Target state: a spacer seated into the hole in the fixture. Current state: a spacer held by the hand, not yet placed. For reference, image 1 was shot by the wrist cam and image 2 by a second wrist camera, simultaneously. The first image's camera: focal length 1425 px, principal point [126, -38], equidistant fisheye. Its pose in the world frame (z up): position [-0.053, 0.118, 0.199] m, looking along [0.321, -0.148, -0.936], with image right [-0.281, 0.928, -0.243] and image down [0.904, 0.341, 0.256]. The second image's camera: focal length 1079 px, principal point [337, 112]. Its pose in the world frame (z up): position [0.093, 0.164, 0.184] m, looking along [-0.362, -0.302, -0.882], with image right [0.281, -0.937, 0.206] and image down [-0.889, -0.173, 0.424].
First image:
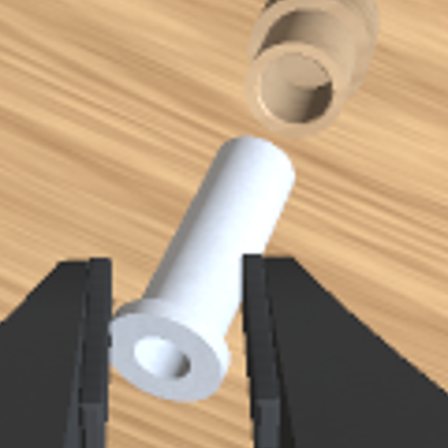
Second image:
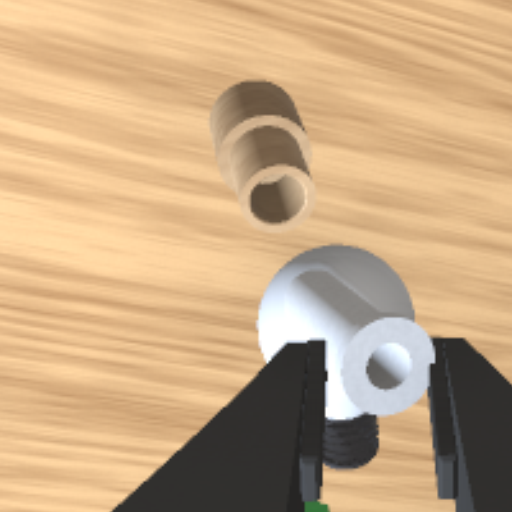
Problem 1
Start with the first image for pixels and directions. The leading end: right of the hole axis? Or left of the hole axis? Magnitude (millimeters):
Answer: Left, 0.9 mm
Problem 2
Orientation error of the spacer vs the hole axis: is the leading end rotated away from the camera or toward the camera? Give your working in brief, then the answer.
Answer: If it were straight, the spacer would be seen about 25° from end-on
It's seen about 44° from end-on
Its tail end leans 44 - 25 = 19° away from the camera, so its leading end points toward the camera
Final answer: Toward
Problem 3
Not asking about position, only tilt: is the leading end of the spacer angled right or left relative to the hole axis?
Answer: Right
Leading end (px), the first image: [254, 168]
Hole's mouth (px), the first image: [294, 90]
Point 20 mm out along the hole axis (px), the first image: [271, 150]
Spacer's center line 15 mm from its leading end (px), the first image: [209, 262]
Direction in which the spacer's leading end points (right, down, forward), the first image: [0.37, -0.52, 0.77]
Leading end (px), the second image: [313, 300]
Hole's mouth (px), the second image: [278, 199]
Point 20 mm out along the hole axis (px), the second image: [299, 265]
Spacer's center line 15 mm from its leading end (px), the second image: [349, 331]
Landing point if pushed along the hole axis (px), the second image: [282, 204]
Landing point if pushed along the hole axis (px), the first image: [289, 83]
